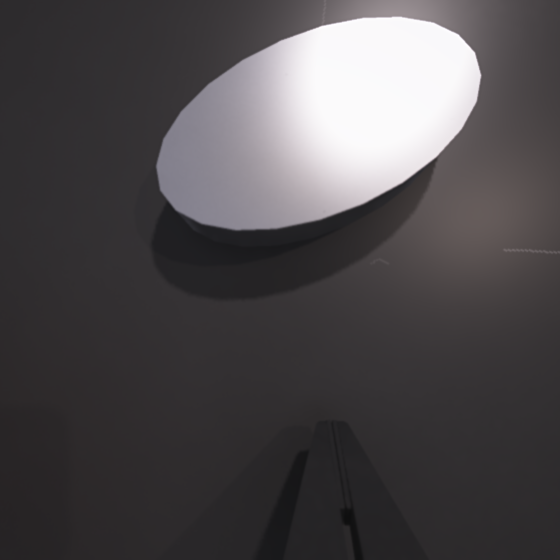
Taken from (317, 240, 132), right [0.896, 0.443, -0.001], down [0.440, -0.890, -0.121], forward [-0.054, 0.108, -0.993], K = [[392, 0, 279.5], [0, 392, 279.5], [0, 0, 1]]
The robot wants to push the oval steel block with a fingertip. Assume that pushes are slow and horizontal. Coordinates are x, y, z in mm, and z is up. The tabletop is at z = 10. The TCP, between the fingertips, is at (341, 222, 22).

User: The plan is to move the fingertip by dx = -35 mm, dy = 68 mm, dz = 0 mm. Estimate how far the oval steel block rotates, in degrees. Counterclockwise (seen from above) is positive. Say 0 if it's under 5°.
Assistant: 0

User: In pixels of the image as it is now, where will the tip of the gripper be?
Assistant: (322, 155)

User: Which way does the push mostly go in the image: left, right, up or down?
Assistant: up

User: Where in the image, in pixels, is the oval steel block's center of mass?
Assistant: (317, 138)

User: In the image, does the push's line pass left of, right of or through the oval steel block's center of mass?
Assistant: Through it
